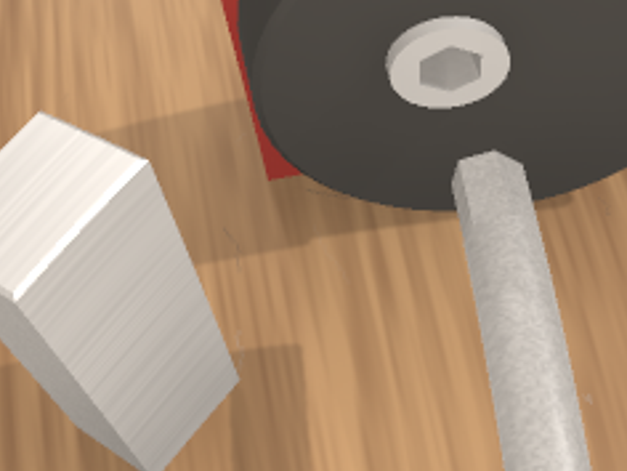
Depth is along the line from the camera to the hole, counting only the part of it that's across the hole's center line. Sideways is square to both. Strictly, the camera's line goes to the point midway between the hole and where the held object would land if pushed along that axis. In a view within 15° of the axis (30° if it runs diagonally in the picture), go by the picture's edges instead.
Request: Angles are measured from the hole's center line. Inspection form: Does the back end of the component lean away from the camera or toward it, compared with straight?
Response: The back end leans 3° toward the camera.

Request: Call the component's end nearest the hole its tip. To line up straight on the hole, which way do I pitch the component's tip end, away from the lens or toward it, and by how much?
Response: Toward the lens, 3°

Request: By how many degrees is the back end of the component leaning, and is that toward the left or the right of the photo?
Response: 3°, toward the left.

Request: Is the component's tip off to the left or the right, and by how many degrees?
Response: The right, 3°

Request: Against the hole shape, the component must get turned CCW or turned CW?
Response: CCW

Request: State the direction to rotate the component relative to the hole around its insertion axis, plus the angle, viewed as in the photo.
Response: counterclockwise, 10°
